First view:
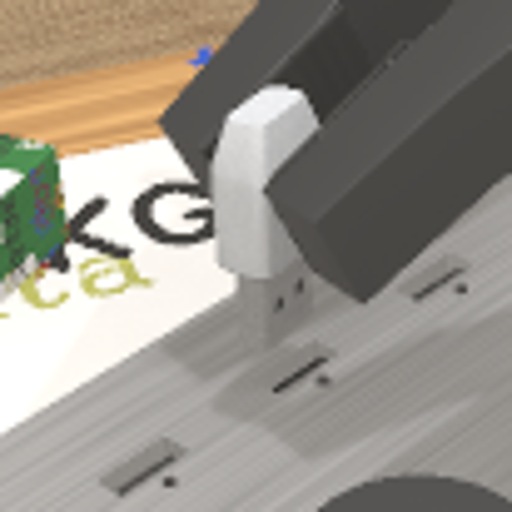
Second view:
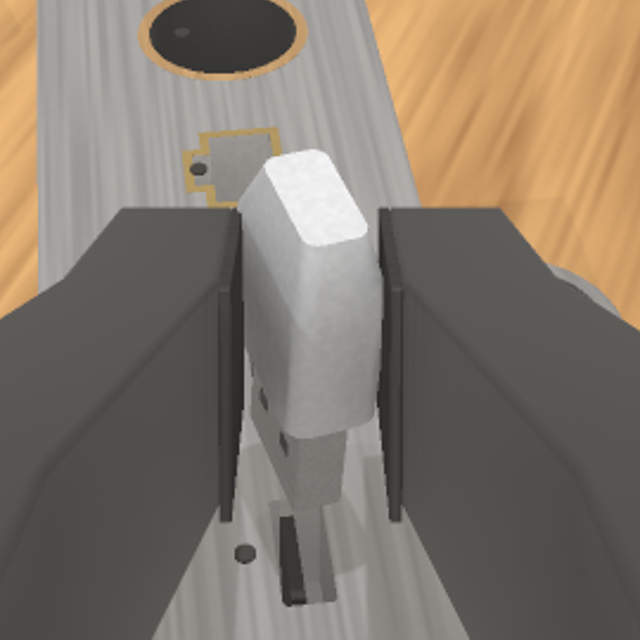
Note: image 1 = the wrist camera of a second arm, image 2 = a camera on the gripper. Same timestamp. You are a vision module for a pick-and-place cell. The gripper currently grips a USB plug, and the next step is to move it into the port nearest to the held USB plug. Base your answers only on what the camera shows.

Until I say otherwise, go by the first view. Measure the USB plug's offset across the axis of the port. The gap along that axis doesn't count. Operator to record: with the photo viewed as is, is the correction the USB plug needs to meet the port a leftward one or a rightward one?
Rightward
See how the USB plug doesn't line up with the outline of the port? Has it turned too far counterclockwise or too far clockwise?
counterclockwise
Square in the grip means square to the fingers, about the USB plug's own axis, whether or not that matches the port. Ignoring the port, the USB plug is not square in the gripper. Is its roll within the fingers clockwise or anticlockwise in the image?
Anticlockwise
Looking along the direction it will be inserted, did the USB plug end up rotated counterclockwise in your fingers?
Yes
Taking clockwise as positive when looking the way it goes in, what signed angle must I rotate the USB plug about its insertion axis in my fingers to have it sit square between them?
21°
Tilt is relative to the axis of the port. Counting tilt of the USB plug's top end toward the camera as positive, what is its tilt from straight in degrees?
-5°
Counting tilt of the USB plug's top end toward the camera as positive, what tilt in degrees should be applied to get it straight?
5°
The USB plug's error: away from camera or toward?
Toward the camera.
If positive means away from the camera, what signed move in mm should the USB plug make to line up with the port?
+2.6 mm
